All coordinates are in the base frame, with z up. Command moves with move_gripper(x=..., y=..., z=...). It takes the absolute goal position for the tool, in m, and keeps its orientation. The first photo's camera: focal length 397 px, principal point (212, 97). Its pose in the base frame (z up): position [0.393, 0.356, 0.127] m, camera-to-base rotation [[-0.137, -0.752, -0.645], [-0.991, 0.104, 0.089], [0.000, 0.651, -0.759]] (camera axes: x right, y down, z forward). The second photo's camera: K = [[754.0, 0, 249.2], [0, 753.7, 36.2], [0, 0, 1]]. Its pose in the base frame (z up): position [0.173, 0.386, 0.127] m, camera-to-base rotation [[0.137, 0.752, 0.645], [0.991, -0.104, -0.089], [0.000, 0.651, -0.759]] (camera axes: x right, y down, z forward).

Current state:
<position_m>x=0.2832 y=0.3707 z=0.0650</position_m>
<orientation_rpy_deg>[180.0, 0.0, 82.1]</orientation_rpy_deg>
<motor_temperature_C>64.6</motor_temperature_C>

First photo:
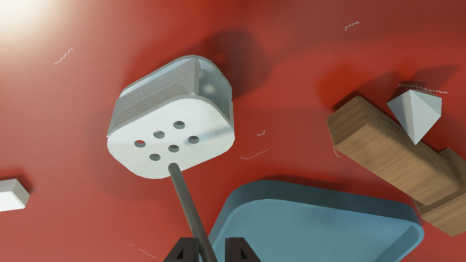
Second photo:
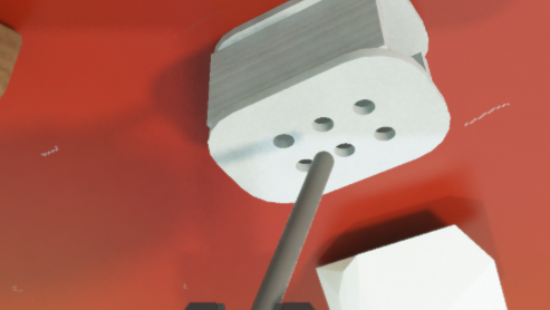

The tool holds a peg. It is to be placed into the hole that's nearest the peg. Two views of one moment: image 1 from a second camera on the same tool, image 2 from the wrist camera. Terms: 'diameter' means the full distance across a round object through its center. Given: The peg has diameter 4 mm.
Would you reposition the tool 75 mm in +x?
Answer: move_gripper(x=0.3582, y=0.3707, z=0.0650)
